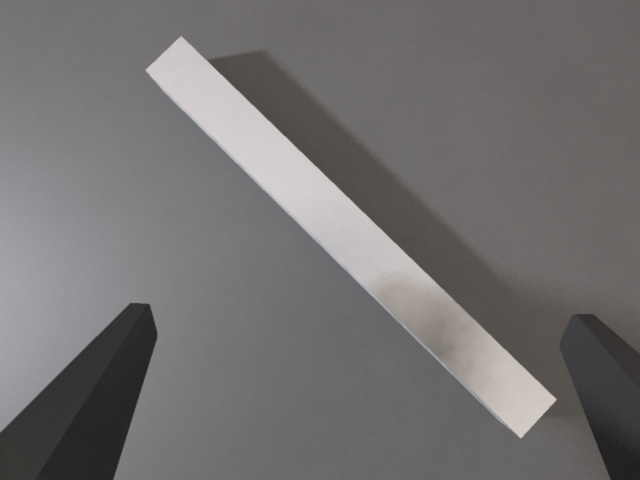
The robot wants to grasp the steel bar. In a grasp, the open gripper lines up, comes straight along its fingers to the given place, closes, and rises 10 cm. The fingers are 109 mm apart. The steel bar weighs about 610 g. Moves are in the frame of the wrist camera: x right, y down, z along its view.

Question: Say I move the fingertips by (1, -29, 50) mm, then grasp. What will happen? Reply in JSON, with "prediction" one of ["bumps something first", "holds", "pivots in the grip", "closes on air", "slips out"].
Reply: {"prediction": "slips out"}

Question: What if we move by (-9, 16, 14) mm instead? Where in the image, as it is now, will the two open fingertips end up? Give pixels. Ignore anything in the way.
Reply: (140, 364) and (508, 374)

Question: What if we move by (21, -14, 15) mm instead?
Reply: (243, 263) and (609, 272)
